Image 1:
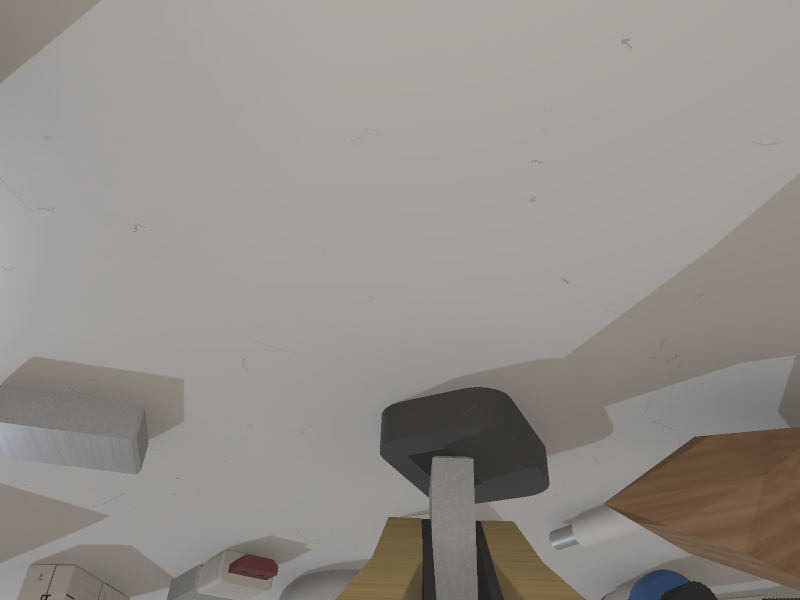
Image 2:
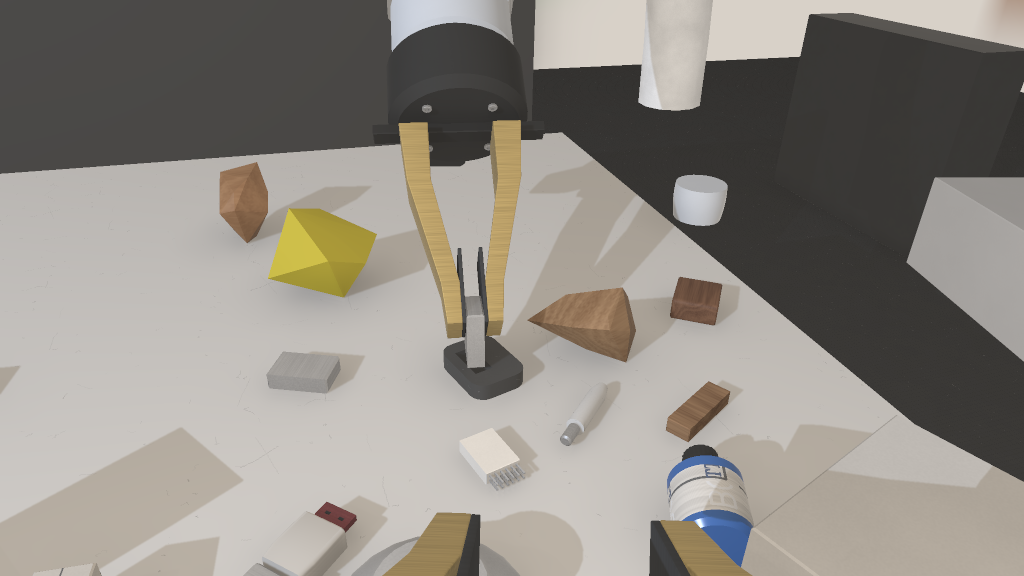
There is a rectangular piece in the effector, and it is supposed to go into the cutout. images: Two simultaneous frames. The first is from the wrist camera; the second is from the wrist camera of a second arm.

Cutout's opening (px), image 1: [446, 470]
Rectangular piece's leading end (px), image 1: [449, 473]
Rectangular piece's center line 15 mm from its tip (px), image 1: [450, 543]
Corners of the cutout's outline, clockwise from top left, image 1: [406, 455], [448, 448], [483, 484], [444, 490]
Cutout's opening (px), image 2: [473, 360]
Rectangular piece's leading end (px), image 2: [474, 357]
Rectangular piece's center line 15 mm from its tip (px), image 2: [474, 331]
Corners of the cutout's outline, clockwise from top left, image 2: [454, 353], [471, 347], [492, 367], [475, 373]
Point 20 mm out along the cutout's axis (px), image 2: [472, 326]
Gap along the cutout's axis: 1.1 mm
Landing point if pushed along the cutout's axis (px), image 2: [474, 359]
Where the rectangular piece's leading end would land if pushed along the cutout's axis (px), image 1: [449, 468]

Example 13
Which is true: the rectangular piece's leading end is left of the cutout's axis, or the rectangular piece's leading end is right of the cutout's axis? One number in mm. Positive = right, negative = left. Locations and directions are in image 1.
0.8

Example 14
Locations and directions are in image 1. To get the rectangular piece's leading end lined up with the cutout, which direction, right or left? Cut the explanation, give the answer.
Left

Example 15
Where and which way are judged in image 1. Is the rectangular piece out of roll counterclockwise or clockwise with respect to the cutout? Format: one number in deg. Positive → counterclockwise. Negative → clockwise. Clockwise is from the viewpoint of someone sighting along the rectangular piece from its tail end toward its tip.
-26

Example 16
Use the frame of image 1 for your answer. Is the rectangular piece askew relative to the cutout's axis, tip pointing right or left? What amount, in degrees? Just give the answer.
0 degrees
